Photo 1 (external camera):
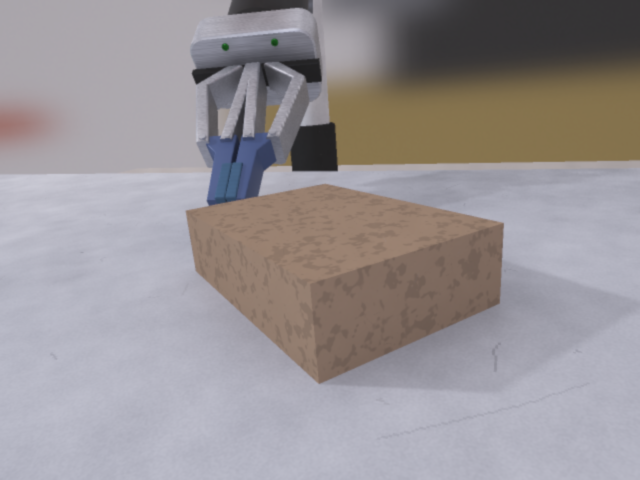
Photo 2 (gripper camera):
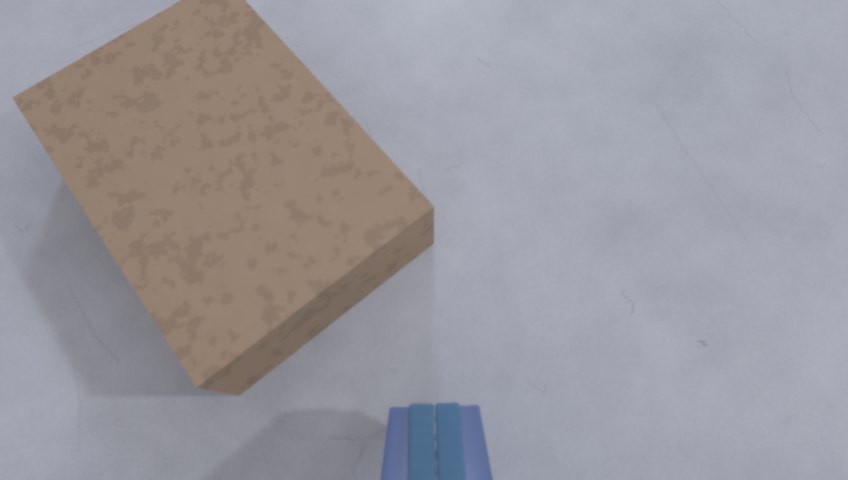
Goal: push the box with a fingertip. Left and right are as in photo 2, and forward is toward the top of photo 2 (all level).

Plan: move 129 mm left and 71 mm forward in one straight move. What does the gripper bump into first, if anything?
The box

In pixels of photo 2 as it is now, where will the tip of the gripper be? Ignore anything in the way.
[5, 178]

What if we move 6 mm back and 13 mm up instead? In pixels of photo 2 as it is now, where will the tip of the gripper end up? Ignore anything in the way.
[435, 457]

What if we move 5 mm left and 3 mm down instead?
[417, 431]

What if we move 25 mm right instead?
[534, 431]

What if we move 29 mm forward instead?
[434, 314]

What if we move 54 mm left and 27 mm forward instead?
[231, 321]
